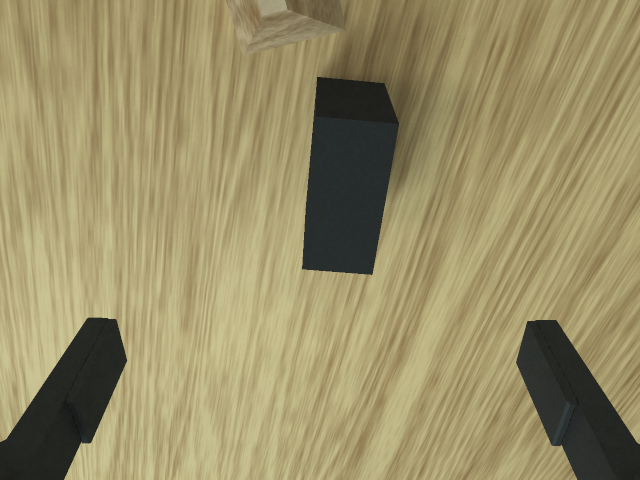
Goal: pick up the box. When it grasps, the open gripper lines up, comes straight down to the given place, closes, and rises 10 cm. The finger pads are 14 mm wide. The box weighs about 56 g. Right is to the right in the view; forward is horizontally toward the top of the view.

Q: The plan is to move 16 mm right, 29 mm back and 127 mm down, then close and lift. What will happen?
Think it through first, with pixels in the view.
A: Open fingertips: (252, 203) and (457, 203)
Their height above the table: 76 mm
Way in: clear.
Between the pads: nothing. They close 8 mm short of it.
Answer: The fingers miss it, and close on air.
